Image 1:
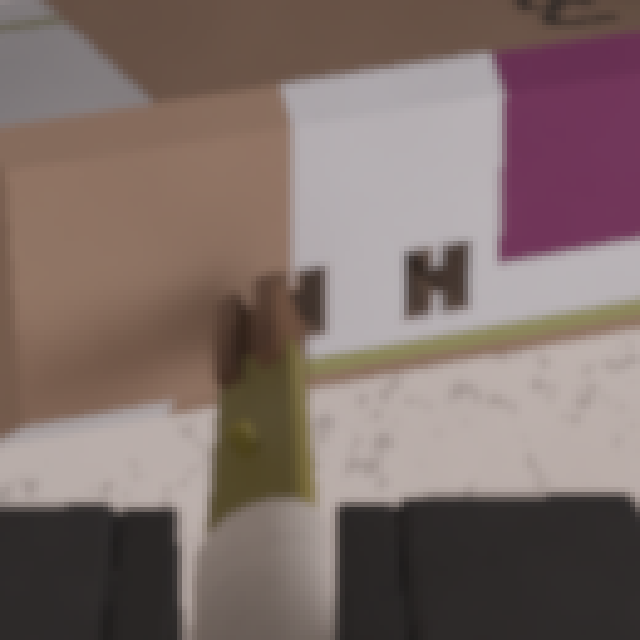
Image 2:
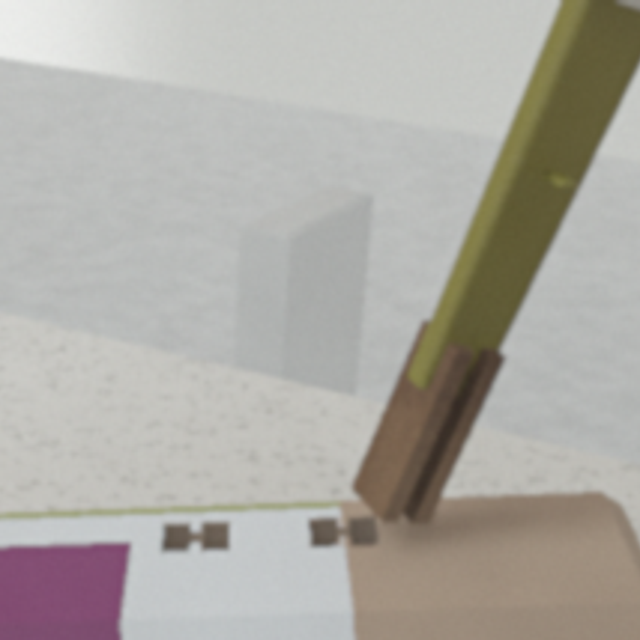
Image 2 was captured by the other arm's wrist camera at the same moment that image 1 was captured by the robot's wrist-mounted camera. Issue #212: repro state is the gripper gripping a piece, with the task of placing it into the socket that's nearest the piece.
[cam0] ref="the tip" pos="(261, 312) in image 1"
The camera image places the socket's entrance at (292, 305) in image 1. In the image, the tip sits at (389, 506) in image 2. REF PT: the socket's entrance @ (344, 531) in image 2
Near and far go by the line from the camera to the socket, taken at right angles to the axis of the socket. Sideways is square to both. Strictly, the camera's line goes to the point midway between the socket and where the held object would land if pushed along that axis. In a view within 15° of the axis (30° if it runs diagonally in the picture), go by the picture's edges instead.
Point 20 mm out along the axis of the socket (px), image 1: (440, 450)
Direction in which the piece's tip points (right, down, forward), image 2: [-0.33, 0.78, 0.53]
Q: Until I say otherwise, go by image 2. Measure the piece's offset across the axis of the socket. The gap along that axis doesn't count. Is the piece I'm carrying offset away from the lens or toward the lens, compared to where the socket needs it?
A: It's offset toward the lens.
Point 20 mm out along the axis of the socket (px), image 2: (342, 197)
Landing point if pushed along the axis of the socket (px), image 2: (388, 535)
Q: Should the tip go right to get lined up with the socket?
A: No
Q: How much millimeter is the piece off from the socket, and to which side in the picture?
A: 2.7 mm to the right
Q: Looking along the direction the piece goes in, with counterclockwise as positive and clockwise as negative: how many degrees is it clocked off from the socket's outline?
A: 29°
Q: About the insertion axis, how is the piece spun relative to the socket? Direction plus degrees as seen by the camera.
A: CCW 29°
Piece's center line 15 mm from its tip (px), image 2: (492, 275)
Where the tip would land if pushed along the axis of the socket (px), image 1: (249, 299)
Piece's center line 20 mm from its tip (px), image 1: (261, 459)
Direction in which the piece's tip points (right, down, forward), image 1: [0.02, -0.49, 0.87]
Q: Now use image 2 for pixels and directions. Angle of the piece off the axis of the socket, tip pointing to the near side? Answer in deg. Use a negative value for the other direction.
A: -1
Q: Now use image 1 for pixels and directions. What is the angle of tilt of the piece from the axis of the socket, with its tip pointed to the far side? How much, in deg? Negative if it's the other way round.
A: 16
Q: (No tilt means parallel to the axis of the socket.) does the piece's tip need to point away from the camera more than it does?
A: no
